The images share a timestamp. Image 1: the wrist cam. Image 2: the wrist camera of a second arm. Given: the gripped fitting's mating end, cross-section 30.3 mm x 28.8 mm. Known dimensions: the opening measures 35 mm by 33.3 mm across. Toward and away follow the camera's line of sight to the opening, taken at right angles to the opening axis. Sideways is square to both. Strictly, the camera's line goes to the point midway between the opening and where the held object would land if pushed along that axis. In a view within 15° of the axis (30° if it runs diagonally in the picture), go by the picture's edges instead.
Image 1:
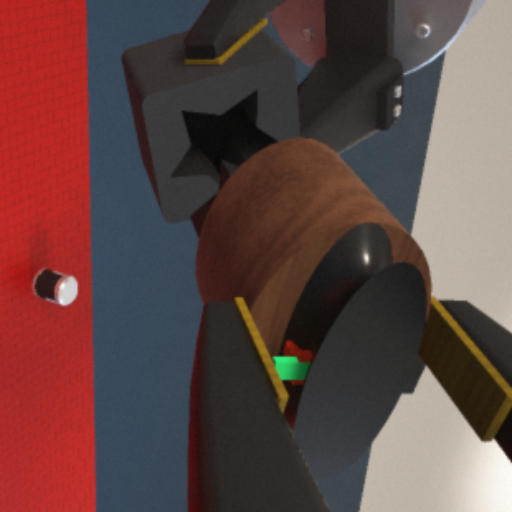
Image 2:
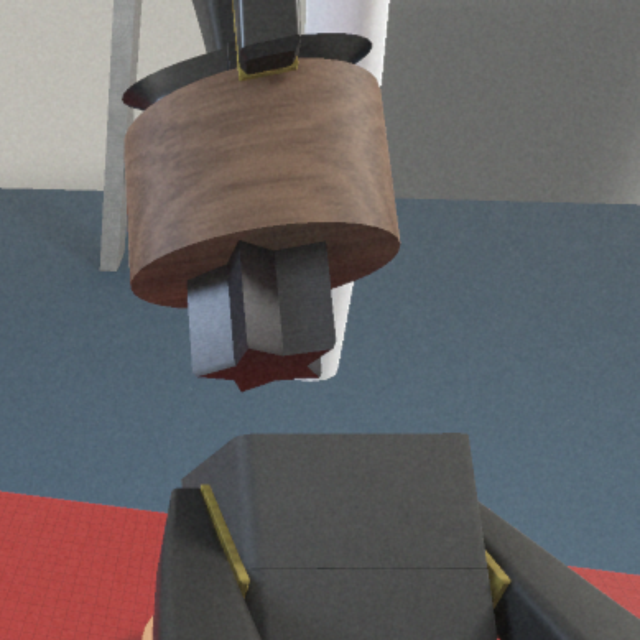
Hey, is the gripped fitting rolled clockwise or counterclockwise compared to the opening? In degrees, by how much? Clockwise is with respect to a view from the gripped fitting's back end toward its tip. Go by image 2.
clockwise, 16°
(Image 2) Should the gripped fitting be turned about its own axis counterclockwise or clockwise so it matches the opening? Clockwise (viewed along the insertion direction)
counterclockwise
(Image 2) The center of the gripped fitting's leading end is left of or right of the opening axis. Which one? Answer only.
left
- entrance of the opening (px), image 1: (224, 145)
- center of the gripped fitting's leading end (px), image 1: (245, 199)
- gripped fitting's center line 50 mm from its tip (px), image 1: (307, 305)
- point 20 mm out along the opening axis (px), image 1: (243, 175)
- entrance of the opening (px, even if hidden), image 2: (307, 460)
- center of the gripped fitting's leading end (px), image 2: (266, 370)
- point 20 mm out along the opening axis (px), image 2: (298, 373)
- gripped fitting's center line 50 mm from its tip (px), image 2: (249, 170)
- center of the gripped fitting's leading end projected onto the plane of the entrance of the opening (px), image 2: (274, 461)
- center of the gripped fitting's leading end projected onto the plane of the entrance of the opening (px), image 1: (226, 166)
